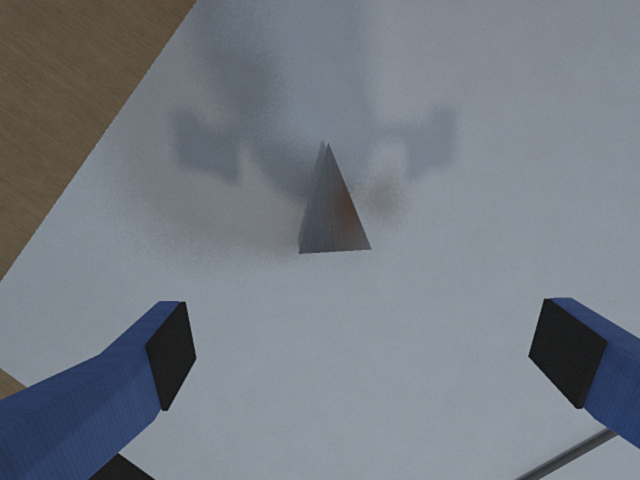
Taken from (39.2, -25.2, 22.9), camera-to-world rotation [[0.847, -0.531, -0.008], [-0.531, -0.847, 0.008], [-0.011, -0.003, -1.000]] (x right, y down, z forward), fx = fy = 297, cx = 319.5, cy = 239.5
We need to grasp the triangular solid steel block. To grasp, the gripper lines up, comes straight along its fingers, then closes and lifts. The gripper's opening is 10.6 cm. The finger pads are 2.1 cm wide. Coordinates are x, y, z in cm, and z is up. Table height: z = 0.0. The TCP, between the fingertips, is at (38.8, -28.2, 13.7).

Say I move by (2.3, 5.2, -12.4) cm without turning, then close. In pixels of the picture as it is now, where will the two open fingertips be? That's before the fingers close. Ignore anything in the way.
(255, 201) and (401, 200)

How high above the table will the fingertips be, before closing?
1.4 cm

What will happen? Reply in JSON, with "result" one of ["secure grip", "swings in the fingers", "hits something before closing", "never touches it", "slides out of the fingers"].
{"result": "secure grip"}

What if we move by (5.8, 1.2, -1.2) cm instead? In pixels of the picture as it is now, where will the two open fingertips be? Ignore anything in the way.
(329, 203) and (633, 199)

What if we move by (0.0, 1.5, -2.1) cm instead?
(195, 281) and (474, 278)

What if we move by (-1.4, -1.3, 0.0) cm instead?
(176, 390) and (519, 388)

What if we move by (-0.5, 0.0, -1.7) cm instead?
(201, 323) and (490, 321)
